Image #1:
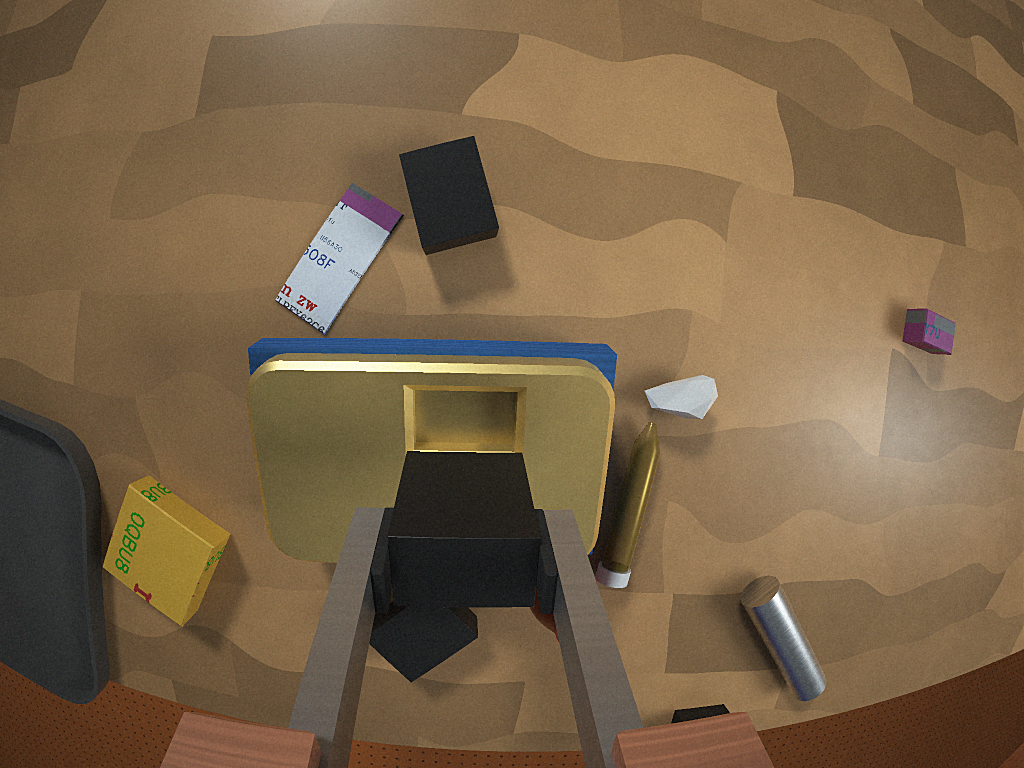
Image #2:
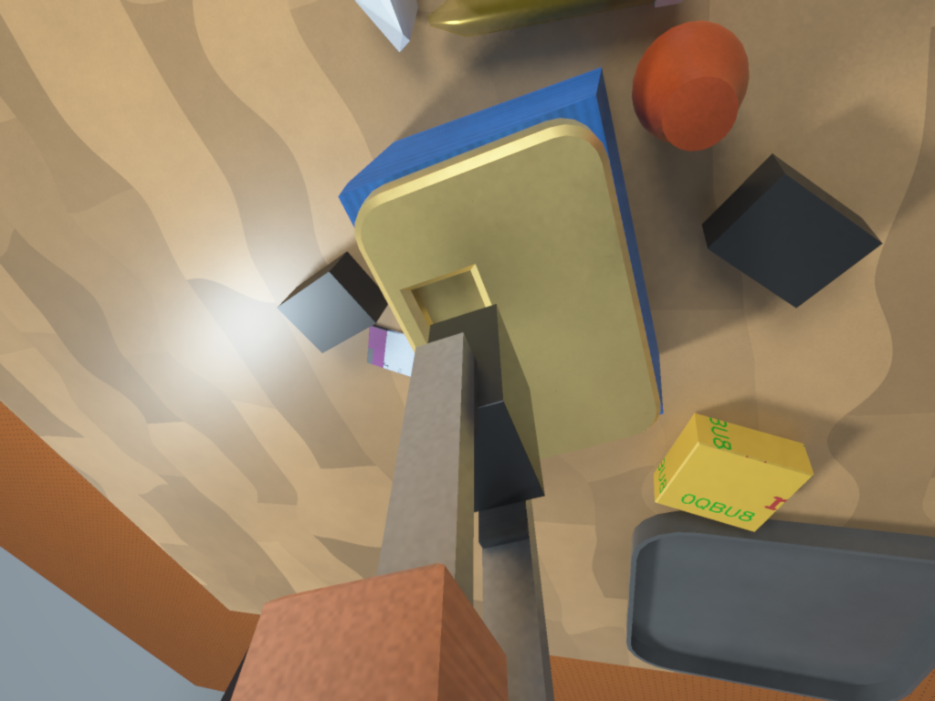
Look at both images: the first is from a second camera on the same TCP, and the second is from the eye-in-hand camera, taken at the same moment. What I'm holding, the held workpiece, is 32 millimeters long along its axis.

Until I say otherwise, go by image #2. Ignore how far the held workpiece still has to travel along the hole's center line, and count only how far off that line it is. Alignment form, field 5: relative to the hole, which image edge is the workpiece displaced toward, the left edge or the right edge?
Right edge
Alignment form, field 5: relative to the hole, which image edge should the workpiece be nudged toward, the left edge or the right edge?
Left edge
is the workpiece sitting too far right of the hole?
yes
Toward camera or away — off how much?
2 mm toward the camera.
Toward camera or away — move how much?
2 mm away from the camera.
